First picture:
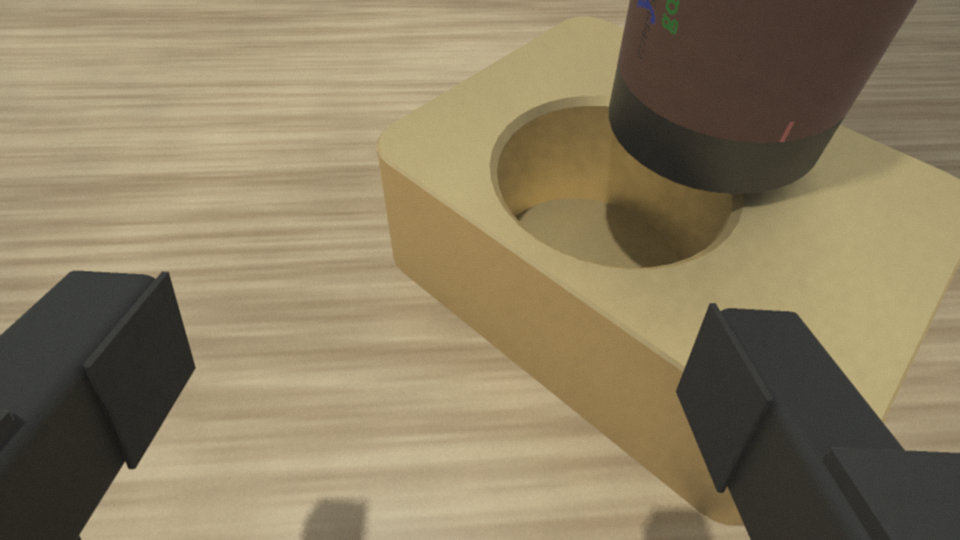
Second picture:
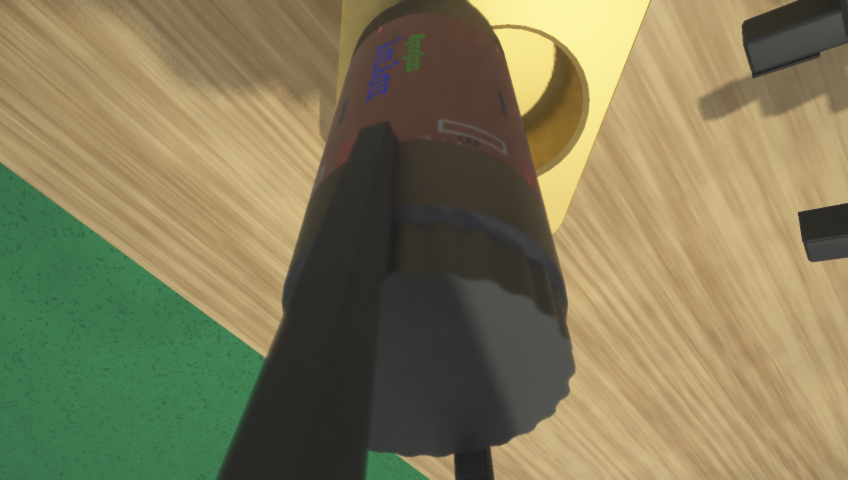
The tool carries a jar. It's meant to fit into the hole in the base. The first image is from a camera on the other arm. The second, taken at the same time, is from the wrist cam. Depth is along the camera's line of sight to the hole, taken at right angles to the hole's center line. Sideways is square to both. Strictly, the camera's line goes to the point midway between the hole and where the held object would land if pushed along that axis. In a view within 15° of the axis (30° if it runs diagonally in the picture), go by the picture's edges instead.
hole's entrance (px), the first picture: (614, 170)
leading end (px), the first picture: (709, 126)
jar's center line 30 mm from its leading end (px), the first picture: (752, 17)
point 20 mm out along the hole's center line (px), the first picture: (634, 103)
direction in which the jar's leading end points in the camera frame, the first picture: [0.02, 0.60, 0.80]
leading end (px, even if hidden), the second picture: (428, 76)
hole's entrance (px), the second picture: (501, 112)
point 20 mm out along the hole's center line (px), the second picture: (504, 138)
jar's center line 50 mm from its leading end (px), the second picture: (427, 149)
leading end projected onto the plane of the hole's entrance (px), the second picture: (429, 72)
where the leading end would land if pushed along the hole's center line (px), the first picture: (705, 136)
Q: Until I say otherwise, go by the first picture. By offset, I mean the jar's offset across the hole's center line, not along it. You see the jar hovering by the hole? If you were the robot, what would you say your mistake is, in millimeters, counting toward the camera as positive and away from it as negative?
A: -24 mm
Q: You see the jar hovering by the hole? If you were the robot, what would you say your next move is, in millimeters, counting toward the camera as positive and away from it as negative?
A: +24 mm
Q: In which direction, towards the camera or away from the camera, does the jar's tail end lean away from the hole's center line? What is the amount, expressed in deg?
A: towards, 2 degrees
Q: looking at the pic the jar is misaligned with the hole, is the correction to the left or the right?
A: to the left
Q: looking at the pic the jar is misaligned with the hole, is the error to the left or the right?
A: to the right
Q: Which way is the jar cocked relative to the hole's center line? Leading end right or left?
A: right
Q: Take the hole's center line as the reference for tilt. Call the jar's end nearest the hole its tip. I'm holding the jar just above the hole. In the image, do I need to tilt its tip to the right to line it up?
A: No
